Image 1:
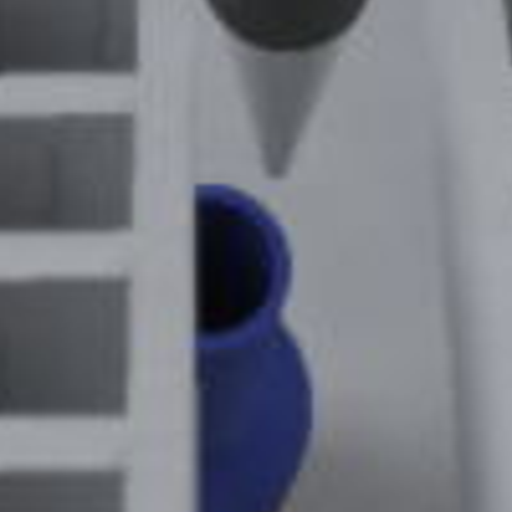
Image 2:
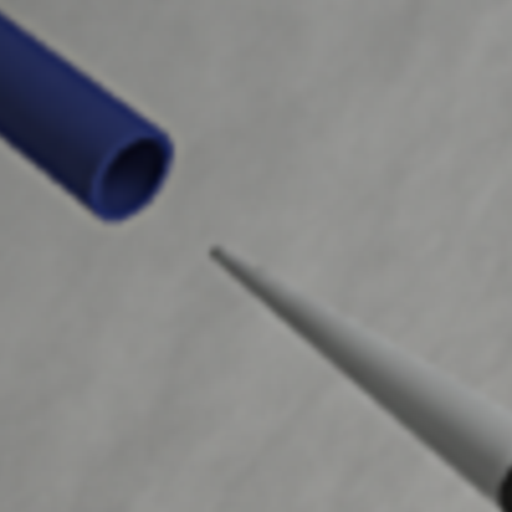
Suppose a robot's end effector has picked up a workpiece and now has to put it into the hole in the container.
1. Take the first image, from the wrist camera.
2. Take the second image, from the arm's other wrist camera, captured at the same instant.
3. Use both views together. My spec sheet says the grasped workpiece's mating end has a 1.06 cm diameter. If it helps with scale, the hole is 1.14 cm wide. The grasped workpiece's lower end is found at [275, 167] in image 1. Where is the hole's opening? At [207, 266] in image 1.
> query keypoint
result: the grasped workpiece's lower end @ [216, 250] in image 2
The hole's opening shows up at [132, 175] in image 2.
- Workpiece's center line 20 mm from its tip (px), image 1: [279, 104]
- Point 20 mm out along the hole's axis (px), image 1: [217, 210]
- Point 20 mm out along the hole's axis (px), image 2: [229, 250]
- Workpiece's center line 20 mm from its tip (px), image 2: [319, 325]
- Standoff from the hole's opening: 14 mm
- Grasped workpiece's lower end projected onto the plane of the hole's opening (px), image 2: [151, 201]
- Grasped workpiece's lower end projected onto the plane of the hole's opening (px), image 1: [266, 207]

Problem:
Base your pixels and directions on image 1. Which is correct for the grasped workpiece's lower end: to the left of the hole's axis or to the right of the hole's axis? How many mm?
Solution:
5 mm right

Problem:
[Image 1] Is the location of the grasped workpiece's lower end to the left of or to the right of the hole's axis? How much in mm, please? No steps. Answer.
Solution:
5 mm right

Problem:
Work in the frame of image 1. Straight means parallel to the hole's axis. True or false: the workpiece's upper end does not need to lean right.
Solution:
false

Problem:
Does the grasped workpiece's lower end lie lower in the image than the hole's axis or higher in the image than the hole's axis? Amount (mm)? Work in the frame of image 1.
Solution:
5 mm higher

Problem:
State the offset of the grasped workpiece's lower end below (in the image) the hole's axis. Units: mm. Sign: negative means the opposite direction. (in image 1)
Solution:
-5

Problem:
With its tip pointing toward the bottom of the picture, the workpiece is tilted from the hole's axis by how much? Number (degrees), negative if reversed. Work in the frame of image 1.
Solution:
-1

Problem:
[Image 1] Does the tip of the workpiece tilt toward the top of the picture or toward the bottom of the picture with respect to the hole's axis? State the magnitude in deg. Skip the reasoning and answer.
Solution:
1° up

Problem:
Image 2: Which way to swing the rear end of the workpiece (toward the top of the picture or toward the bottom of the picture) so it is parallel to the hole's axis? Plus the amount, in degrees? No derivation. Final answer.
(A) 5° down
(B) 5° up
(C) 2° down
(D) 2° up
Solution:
C
